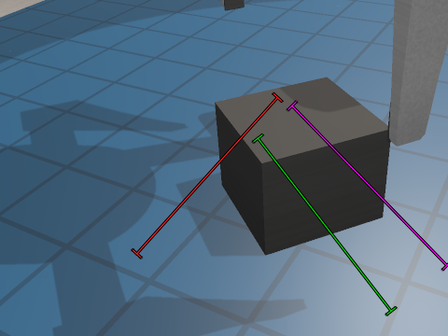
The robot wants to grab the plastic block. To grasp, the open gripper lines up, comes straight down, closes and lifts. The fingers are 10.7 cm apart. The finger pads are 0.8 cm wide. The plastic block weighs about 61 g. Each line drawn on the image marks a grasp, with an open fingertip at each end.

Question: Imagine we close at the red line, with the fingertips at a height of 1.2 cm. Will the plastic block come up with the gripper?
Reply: No.
